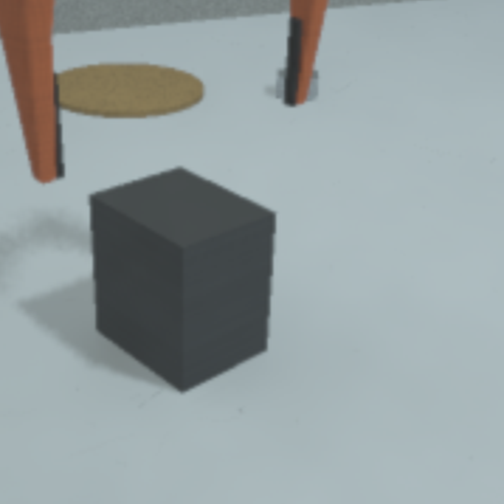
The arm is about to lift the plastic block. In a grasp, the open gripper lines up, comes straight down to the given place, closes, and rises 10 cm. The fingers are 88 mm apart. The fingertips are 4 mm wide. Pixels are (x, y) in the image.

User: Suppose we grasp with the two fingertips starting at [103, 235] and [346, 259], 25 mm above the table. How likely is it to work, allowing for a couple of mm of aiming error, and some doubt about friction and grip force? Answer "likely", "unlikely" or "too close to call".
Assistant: unlikely
